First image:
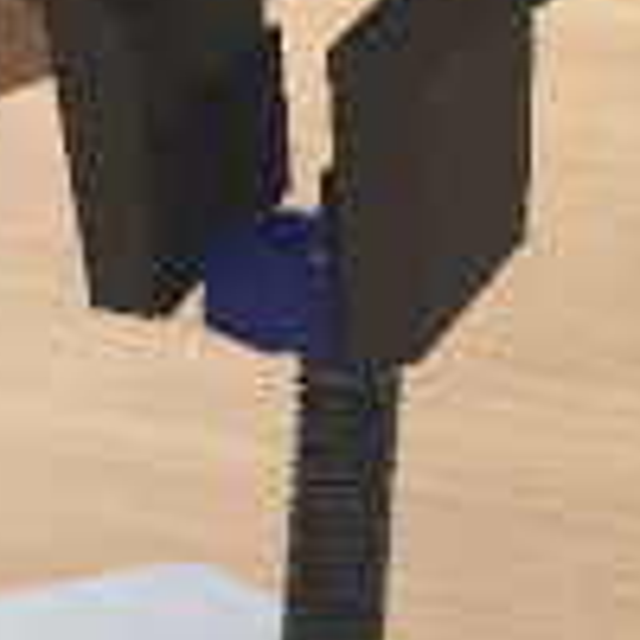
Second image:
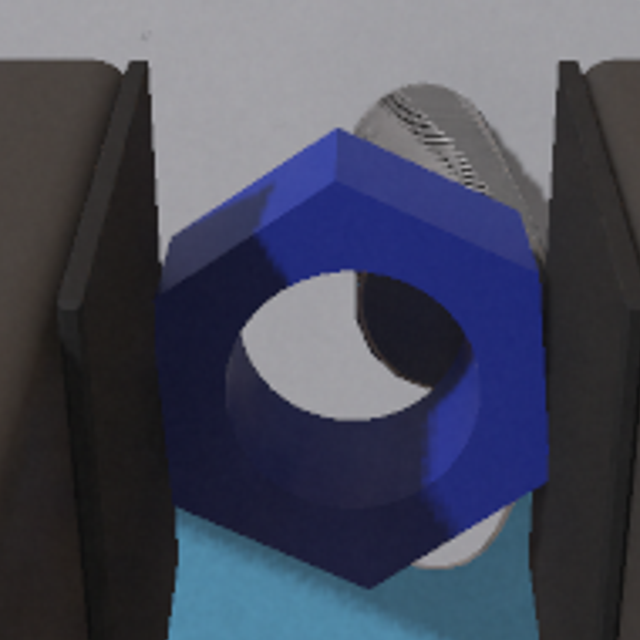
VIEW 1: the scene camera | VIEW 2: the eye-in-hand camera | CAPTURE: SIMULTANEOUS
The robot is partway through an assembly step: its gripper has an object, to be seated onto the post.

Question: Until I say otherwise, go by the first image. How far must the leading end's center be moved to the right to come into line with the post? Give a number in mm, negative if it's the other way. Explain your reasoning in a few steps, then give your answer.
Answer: Leading end at (302, 325), post at (350, 359)
Gap along the axis ≈ 1.8 mm
Pushed straight on, it lands at (301, 349)
Its miss has a component of 49.9 px to the left
Scale that way ≈ 13.7 px/mm
Offset = 49.9 / 13.7 = 3.6 mm
Answer: 3.6

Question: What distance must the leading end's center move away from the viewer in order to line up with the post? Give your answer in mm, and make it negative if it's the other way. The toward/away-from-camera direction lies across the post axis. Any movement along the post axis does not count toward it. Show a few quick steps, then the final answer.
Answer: The first image: leading end at (302, 325), post at (350, 359)
The second image: leading end at (352, 315), post at (456, 300)
Let g be the gap along the axis, d the offset away from the first image's camera, and s the offset to the right in the first image
s ≈ -3.6 mm
In the first image it looks 2.2 mm out along the axis: 0.96 g + 0.28 d = 2.2
In the second image it looks -0.3 mm out along the axis: 0.31 g - 0.93 d - 0.19 s = -0.3
Solving: g = 1.8 mm, d = 1.7 mm
Answer: -1.7
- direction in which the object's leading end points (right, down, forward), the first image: [-0.04, 0.99, 0.11]
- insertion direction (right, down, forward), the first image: [-0.07, 1.00, 0.05]
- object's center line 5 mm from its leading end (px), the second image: (352, 369)
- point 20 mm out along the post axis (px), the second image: (509, 533)
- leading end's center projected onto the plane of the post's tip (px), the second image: (352, 300)

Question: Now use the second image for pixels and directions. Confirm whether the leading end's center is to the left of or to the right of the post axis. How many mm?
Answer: left, 4.0 mm

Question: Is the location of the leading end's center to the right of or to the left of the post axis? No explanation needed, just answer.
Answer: left
